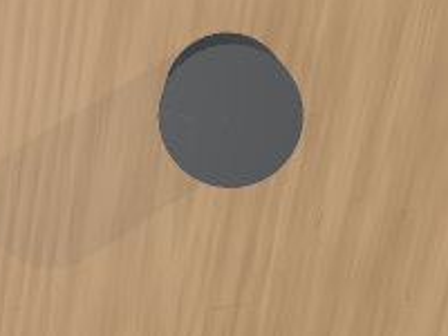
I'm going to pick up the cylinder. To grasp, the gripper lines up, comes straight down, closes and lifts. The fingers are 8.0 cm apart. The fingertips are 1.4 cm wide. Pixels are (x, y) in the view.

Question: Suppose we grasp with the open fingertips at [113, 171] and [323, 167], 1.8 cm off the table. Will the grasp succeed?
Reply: No
